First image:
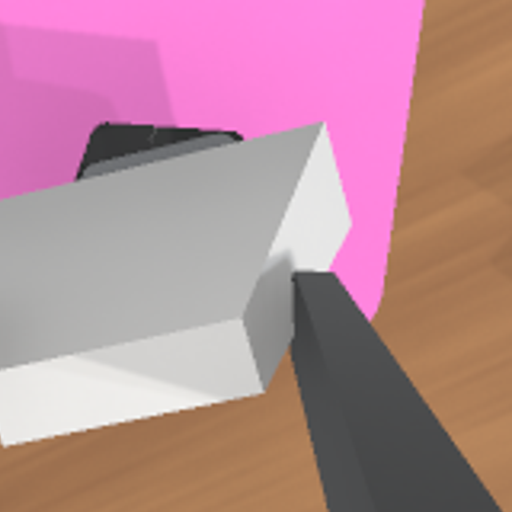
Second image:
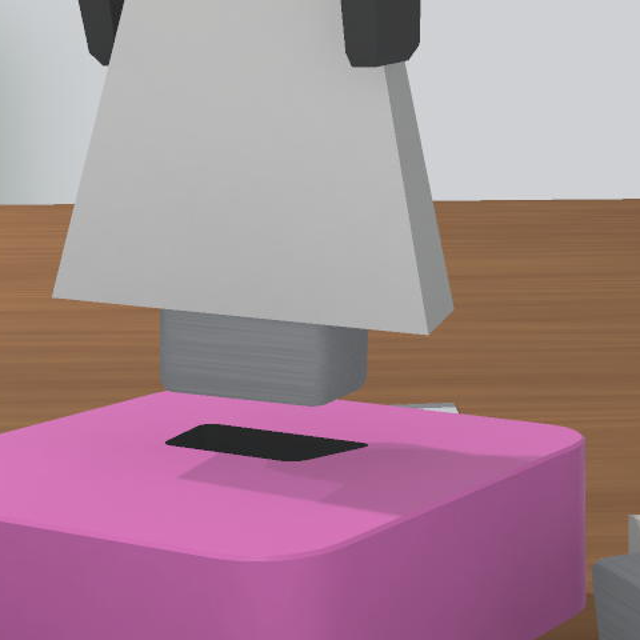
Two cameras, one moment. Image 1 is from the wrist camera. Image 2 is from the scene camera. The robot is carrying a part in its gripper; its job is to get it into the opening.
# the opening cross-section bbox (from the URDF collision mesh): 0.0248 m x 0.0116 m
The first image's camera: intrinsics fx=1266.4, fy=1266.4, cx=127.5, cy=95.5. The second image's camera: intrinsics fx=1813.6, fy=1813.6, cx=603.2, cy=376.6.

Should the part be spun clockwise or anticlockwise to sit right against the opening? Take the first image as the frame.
clockwise
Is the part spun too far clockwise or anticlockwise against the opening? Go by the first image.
anticlockwise
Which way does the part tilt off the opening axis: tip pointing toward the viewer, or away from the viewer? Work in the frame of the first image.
Away
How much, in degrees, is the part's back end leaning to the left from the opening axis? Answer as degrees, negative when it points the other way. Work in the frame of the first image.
+5
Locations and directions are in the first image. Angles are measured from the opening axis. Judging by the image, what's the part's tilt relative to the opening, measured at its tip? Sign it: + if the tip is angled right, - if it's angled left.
5°
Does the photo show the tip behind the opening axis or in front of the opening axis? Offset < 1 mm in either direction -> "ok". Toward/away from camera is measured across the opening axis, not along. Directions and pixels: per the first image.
ok
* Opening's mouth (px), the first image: [166, 167]
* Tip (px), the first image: [167, 186]
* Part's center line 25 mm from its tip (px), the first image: [148, 265]
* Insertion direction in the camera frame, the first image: [0.02, -0.31, 0.95]
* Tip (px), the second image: [255, 387]
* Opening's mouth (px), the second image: [258, 442]
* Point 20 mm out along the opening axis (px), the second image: [251, 273]
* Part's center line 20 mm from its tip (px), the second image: [258, 218]
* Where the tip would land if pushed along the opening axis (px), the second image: [257, 443]
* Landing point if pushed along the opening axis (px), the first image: [166, 167]
